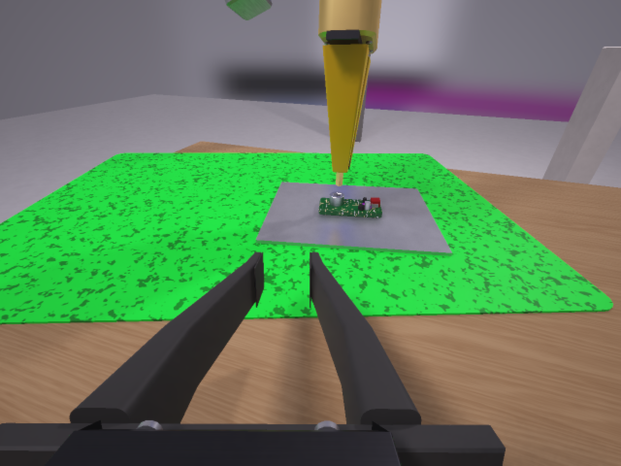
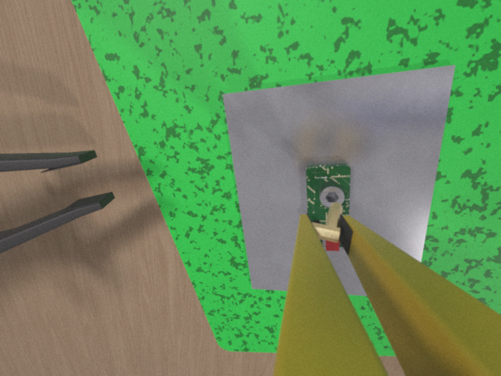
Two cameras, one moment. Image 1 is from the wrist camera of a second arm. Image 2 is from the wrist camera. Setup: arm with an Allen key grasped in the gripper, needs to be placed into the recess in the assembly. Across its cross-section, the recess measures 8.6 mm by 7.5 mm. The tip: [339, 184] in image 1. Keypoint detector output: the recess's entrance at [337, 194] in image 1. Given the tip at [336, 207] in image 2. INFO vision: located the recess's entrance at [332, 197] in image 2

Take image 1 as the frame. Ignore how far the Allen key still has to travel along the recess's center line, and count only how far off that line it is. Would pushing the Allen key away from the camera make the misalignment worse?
Yes
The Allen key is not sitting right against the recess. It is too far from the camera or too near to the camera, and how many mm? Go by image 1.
Too far from the camera, by 1.6 mm.
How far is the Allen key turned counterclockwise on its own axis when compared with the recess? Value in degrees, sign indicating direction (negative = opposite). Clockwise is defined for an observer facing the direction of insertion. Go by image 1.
-8
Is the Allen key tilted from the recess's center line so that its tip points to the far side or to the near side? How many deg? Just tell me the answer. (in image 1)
11° to the far side
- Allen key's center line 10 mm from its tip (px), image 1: [339, 176]
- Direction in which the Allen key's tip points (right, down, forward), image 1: [0.00, 0.74, 0.67]
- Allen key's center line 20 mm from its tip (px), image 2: [333, 223]
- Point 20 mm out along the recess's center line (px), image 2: [335, 211]
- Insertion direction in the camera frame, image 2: [0.20, -0.39, 0.90]
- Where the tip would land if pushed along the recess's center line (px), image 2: [334, 199]
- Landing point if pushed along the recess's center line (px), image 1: [338, 194]
